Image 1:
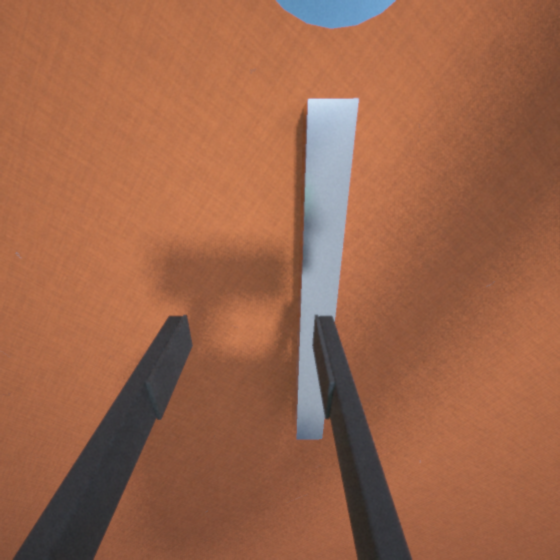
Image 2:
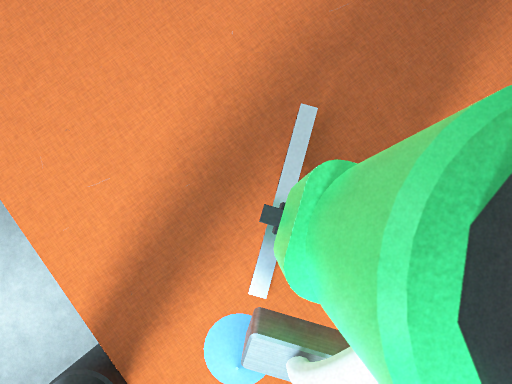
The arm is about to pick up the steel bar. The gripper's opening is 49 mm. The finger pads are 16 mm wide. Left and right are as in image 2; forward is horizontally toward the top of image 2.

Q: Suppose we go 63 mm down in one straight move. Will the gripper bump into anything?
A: Yes.
